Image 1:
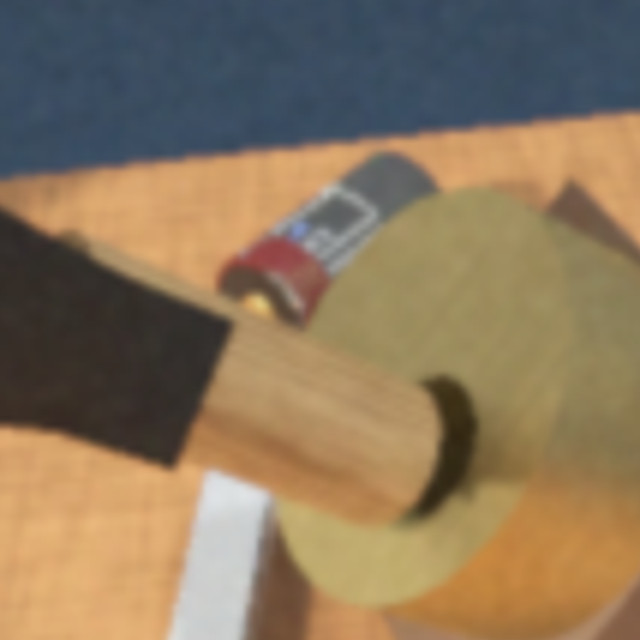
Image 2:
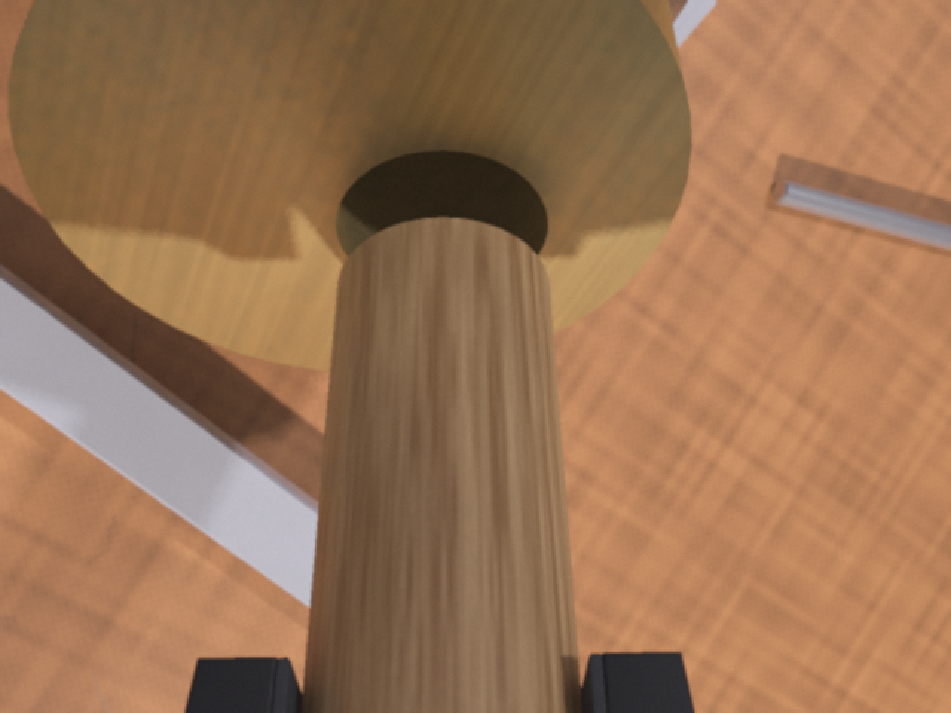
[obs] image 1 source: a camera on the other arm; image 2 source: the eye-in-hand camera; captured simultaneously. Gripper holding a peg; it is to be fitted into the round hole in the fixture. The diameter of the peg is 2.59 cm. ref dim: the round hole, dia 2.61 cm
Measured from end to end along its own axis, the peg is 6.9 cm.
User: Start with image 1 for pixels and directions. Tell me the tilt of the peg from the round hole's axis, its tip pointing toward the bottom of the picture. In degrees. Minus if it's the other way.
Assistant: +2
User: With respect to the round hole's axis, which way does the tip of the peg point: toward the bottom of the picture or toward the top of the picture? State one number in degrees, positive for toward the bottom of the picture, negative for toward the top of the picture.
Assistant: +2
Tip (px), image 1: [385, 455]
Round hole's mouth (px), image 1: [424, 447]
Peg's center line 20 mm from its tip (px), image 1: [296, 417]
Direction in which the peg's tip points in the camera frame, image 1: [0.70, 0.35, 0.63]
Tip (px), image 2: [443, 293]
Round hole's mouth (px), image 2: [442, 229]
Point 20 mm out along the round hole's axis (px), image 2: [441, 360]
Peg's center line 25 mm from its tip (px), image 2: [443, 468]
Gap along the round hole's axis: 0.0073 m
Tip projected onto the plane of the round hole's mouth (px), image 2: [444, 249]
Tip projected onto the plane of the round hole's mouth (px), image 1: [417, 466]
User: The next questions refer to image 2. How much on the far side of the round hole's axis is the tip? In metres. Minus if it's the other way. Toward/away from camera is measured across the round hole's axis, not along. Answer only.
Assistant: +0.0036
